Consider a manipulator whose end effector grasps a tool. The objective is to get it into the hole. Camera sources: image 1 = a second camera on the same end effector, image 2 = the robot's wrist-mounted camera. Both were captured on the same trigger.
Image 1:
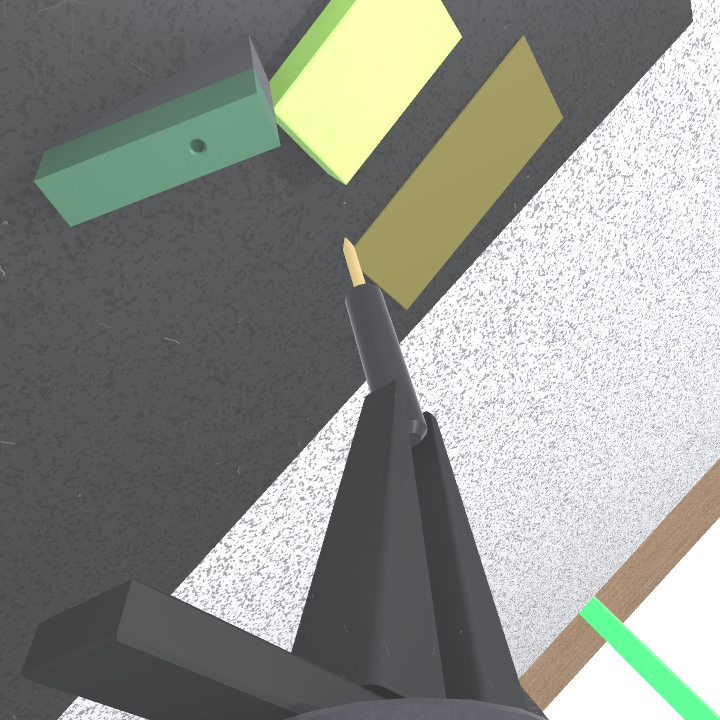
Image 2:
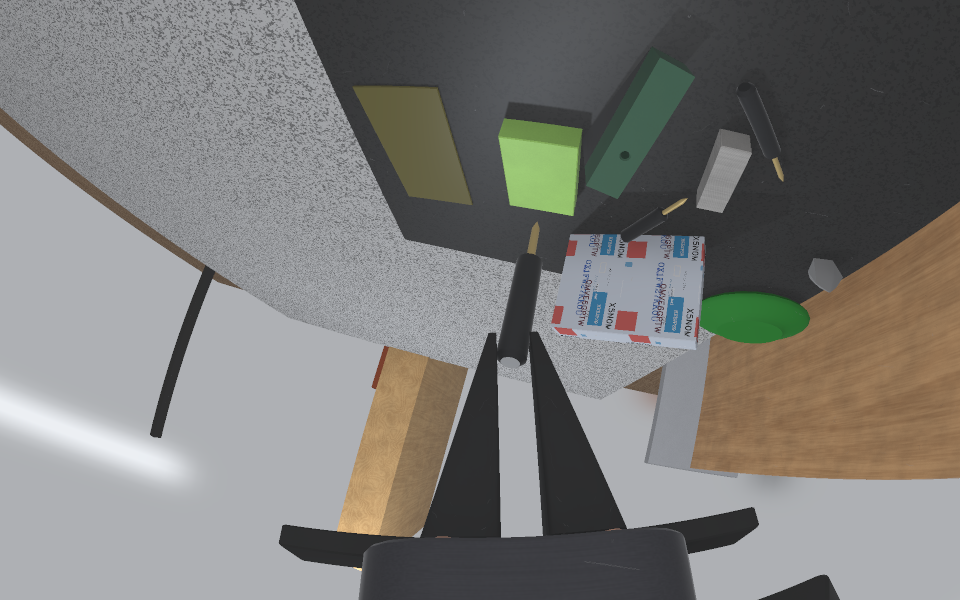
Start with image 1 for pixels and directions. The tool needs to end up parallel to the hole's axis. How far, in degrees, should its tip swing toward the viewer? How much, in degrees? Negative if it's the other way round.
-3
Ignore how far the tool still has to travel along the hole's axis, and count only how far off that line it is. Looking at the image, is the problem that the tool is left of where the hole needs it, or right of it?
It's right of it.
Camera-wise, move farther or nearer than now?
Nearer
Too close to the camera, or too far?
Too far.
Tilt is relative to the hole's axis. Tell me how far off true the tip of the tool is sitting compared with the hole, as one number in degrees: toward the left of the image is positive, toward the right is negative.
2°
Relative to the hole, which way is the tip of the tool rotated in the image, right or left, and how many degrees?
Left, 2 degrees
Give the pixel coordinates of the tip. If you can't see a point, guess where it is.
(345,238)
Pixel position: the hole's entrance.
(197,147)
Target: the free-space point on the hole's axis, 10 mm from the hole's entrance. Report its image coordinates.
(197,163)
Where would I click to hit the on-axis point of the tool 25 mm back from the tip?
(362,292)
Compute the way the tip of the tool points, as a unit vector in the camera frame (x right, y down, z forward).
[-0.21, -0.73, 0.65]
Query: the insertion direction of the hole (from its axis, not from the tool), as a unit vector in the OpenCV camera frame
[-0.18, -0.70, 0.69]
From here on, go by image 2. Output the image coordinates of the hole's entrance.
(625,155)
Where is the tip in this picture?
(537,222)
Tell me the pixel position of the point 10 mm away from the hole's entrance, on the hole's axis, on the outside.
(627,166)
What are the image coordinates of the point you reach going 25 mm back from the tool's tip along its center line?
(530,259)
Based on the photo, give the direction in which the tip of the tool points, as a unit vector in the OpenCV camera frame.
[0.19, -0.74, 0.65]
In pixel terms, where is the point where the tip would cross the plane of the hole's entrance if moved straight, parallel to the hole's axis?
(540,186)
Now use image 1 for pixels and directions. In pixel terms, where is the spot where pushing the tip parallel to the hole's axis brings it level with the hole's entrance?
(331,187)
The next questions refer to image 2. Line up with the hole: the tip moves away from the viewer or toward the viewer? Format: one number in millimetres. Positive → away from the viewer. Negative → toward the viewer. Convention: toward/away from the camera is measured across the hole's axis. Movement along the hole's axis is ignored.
-15
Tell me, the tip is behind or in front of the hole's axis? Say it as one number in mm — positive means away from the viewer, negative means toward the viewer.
15
